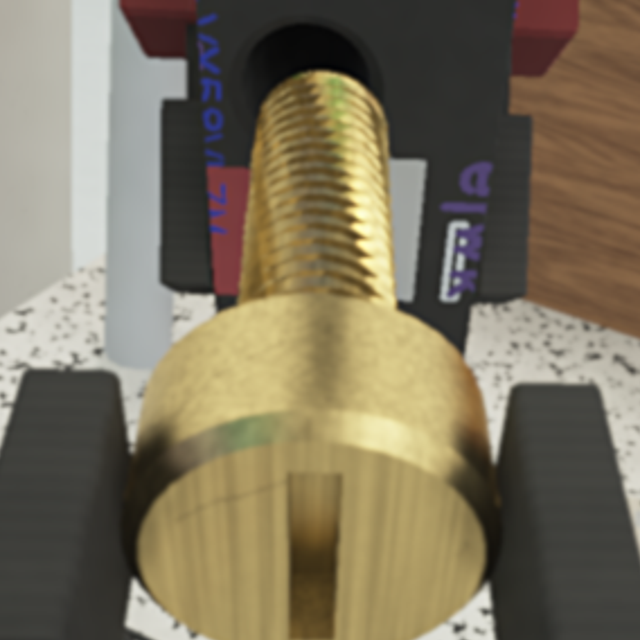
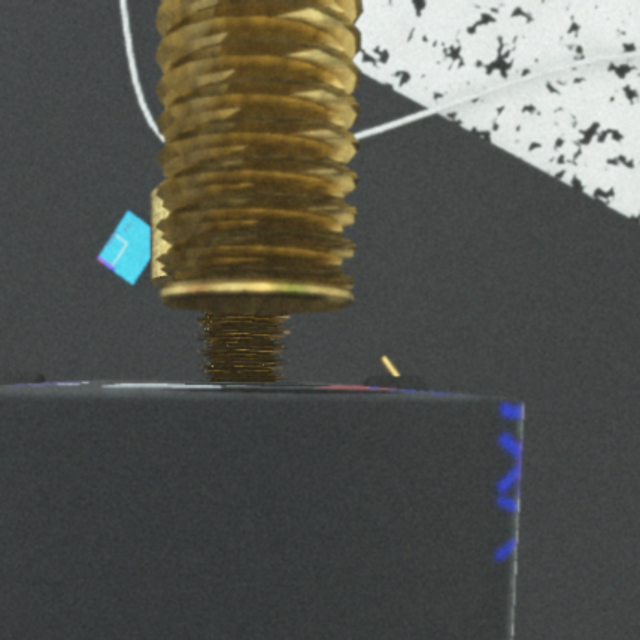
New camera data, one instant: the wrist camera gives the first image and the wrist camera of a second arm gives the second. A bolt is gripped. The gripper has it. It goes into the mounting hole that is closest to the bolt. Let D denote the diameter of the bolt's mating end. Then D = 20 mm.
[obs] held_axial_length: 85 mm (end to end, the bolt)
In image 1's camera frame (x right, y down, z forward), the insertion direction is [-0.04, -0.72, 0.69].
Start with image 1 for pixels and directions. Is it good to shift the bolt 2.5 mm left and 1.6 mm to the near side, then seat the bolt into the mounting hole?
Yes. It's already straight, so go ahead.
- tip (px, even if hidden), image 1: (321, 129)
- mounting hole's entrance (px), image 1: (306, 92)
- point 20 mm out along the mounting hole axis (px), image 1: (303, 159)
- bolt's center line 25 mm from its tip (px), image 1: (319, 222)
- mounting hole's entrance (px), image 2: (281, 390)
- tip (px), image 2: (256, 306)
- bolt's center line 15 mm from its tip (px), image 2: (257, 150)
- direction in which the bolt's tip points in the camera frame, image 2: [-0.01, 0.99, 0.10]
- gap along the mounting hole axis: 8.3 mm
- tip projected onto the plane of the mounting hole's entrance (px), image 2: (255, 390)
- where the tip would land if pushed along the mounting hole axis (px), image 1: (322, 102)
